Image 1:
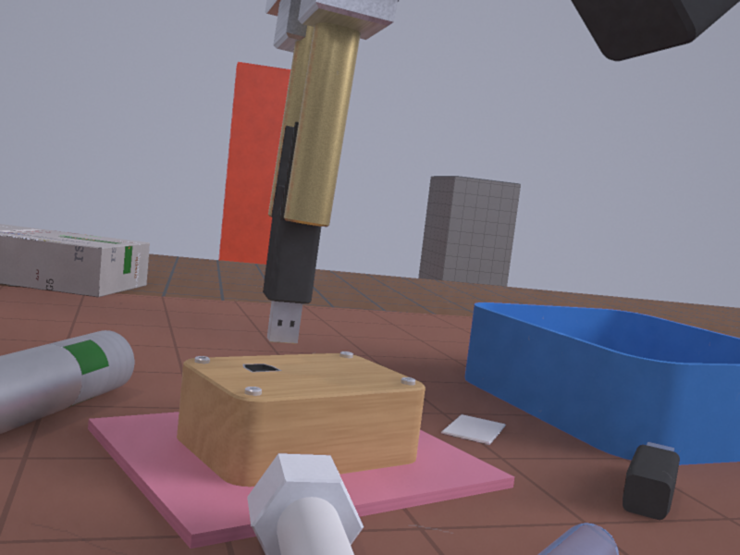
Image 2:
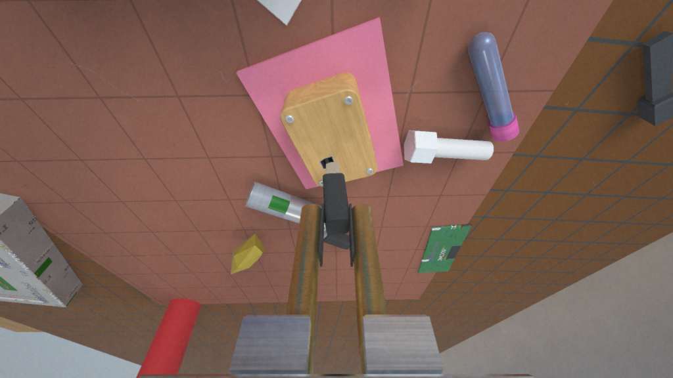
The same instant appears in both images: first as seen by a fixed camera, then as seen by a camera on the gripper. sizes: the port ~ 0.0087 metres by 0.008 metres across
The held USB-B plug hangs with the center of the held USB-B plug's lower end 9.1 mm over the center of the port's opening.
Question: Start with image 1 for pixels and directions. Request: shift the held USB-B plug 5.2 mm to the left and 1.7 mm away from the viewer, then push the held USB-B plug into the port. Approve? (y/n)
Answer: No. Swing the held USB-B plug's rear end 3° away from the viewer, pivoting on its tip. Twist it 18° anticlockwise, as seen from its rear end. Then make that move, and slide it straight in.
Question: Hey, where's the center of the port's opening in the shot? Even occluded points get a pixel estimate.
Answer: [260, 367]
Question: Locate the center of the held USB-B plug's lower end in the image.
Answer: [281, 339]
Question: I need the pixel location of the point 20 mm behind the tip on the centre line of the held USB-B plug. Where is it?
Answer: [290, 270]
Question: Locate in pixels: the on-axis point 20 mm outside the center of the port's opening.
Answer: [266, 299]
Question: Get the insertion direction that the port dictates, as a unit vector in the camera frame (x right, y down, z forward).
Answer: [-0.11, 0.99, 0.11]
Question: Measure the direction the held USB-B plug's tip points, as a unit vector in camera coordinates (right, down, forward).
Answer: [-0.14, 0.98, 0.15]
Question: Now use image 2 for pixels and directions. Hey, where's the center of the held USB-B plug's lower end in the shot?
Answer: [332, 167]
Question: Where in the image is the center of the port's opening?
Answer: [327, 163]
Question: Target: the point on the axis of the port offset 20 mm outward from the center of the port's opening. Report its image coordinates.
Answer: [327, 186]
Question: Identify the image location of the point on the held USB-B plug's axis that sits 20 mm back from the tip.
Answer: [334, 191]
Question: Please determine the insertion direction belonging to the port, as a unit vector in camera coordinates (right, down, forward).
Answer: [-0.02, -0.72, 0.70]
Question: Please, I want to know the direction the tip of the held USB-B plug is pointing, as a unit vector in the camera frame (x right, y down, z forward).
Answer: [-0.07, -0.70, 0.71]
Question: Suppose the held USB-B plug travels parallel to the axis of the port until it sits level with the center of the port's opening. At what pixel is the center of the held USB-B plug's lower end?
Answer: [332, 157]
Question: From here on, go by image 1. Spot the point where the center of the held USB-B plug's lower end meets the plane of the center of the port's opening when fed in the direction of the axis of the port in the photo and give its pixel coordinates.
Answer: [278, 370]
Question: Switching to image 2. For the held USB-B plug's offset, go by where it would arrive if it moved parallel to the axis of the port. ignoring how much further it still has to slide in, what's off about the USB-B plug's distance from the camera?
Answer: it's too close
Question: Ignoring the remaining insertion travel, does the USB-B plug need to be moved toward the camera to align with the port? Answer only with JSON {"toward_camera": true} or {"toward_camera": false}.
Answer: {"toward_camera": false}
